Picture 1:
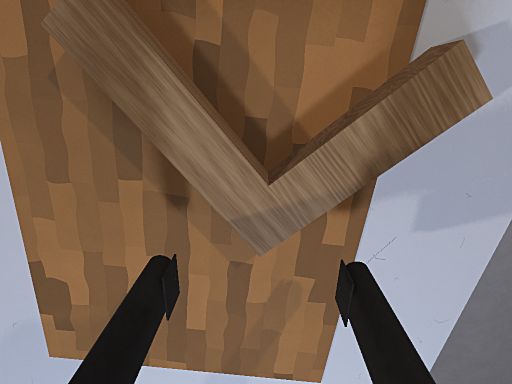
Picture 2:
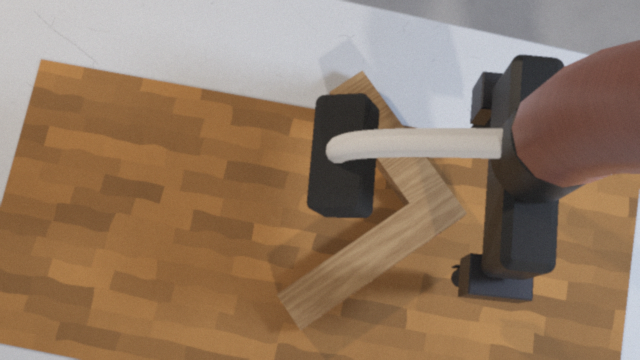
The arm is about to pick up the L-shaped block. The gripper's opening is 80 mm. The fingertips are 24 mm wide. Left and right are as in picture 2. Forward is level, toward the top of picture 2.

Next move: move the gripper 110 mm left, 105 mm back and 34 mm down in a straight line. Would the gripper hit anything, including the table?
Yes
